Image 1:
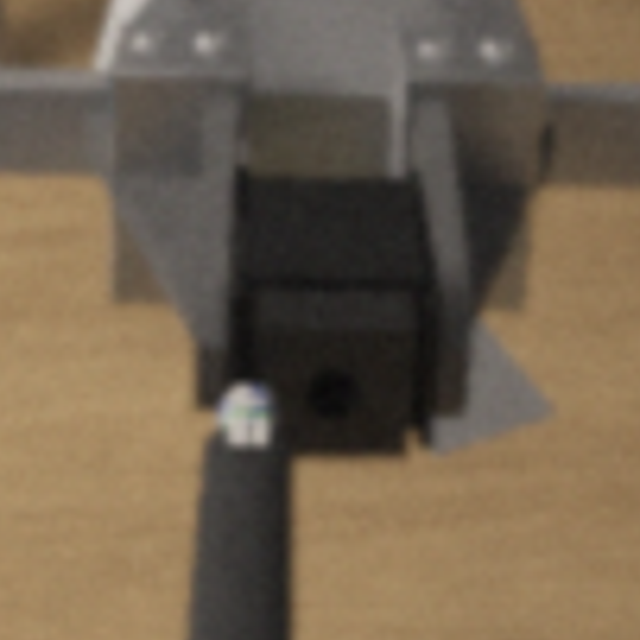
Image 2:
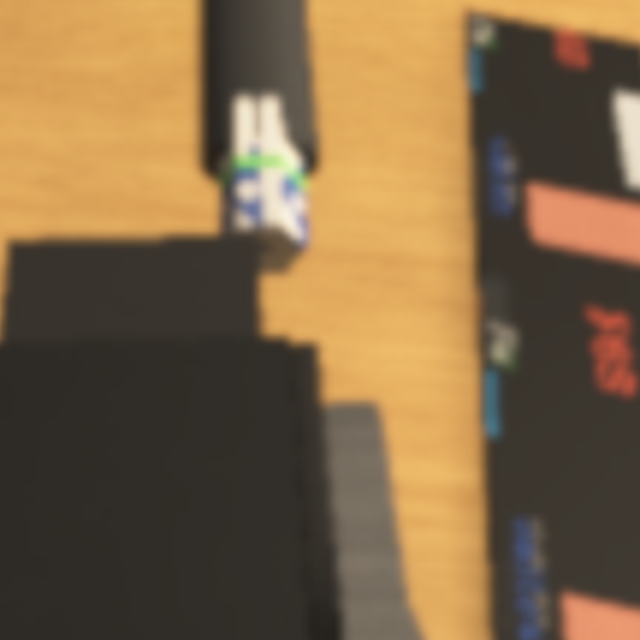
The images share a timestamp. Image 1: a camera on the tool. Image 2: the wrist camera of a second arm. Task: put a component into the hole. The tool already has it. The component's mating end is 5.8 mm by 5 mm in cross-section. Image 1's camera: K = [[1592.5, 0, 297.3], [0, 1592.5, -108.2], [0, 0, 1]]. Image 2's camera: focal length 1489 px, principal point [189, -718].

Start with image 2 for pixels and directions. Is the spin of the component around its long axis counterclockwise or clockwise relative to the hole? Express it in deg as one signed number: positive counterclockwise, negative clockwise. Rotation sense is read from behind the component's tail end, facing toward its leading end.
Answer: -2.5
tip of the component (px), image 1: [249, 409]
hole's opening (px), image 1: [333, 394]
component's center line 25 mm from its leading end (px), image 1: [241, 592]
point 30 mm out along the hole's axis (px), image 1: [344, 614]
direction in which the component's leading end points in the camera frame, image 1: [0.00, -0.28, 0.96]
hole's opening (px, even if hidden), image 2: [138, 314]
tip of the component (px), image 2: [264, 250]
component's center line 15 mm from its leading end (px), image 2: [254, 50]
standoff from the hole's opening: 4 mm
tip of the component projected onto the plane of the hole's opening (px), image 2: [266, 305]
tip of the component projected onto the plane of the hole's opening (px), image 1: [250, 388]
